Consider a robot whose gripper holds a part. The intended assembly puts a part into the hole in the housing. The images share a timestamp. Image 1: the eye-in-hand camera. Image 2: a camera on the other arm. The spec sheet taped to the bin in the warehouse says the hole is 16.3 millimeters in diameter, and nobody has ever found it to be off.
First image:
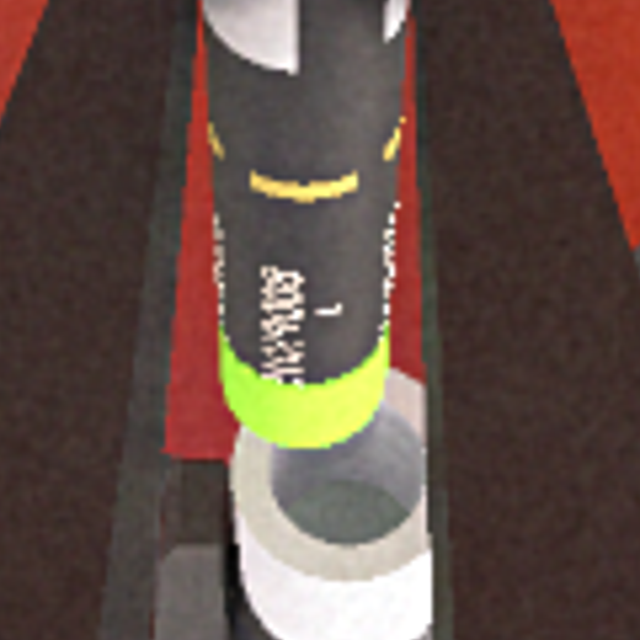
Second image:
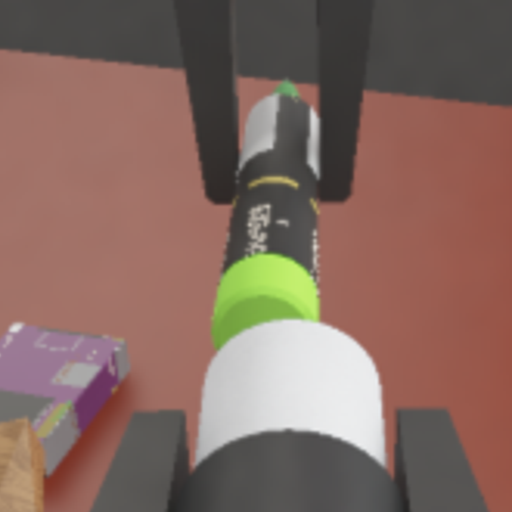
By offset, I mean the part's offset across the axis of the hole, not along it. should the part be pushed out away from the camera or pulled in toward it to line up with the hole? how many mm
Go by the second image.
pulled in toward the camera, 1.9 mm
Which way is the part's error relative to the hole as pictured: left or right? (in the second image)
Left
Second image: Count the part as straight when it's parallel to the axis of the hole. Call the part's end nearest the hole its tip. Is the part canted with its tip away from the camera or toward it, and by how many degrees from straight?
Tip toward the camera, 3.8°
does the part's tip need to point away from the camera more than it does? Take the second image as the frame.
yes
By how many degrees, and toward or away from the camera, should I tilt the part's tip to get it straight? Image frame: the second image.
3.8 degrees, away from the camera.
